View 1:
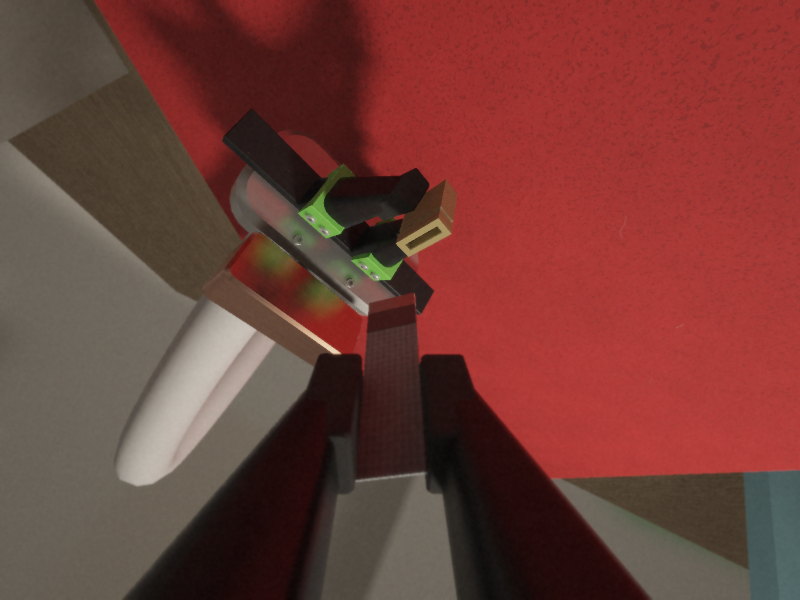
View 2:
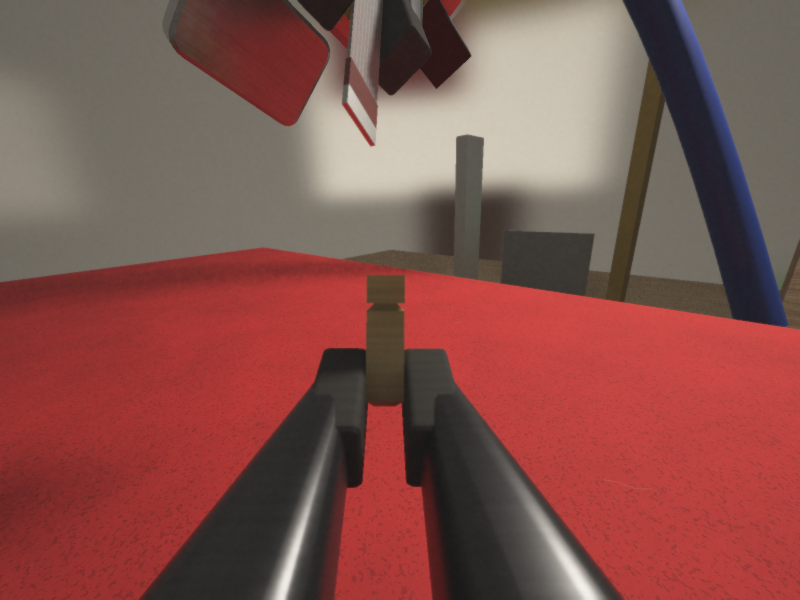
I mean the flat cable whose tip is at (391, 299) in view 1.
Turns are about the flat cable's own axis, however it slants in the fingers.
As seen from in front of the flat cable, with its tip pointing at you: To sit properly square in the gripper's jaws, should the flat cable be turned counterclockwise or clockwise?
counterclockwise

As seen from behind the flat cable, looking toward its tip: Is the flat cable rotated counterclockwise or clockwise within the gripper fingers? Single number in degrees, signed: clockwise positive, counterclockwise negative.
-18

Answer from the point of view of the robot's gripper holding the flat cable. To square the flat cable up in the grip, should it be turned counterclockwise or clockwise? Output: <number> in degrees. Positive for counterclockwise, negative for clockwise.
-18
